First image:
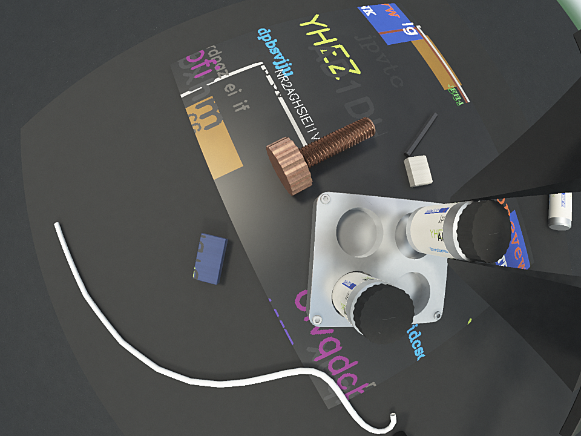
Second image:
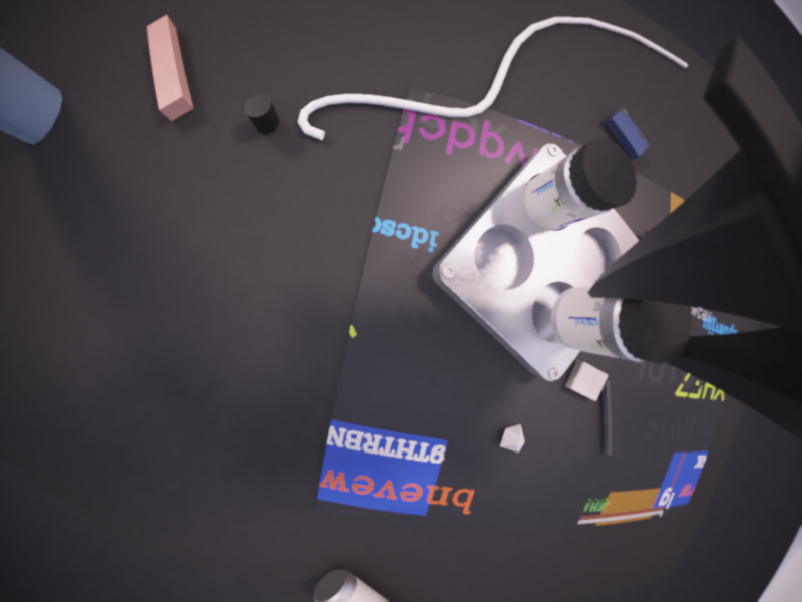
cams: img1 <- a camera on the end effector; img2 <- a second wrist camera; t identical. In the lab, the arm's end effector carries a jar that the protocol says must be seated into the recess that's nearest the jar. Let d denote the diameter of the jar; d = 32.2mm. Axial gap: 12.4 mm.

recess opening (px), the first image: (415, 235)
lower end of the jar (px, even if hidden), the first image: (424, 229)
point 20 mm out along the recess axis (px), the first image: (429, 235)
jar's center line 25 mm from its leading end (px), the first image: (444, 230)
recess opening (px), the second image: (559, 312)
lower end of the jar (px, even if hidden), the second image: (575, 318)
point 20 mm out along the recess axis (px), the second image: (579, 314)
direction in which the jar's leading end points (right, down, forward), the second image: [-0.06, 0.03, 1.00]
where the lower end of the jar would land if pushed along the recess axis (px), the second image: (563, 317)
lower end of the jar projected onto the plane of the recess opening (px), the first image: (415, 230)
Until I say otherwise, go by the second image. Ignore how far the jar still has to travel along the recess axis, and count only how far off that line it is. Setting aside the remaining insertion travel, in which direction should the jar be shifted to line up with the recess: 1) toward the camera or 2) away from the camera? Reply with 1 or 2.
1
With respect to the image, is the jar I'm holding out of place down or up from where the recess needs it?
down
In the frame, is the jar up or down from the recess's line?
It's down from the line in the frame.
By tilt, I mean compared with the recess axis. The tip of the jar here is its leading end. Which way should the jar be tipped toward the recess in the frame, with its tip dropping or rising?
rising
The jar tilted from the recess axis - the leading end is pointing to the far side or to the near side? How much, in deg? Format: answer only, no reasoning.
3 degrees to the far side
